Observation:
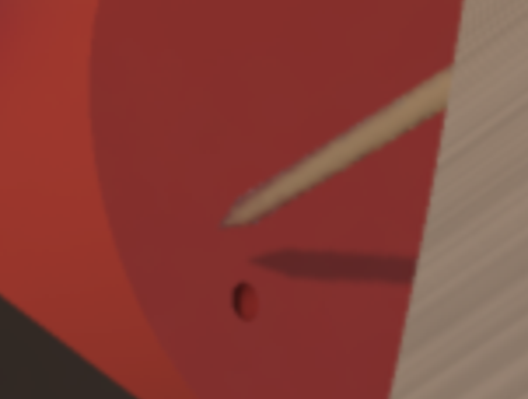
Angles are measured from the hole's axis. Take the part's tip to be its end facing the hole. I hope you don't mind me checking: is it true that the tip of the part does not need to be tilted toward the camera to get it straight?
No

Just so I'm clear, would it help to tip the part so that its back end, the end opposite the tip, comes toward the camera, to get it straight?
No

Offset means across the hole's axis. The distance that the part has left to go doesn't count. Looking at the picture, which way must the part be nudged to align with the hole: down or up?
Down

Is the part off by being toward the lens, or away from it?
Toward the lens, 8 mm.

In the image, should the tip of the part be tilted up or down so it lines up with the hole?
up

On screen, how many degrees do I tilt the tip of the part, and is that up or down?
10.2°, up

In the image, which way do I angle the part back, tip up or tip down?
Tip up
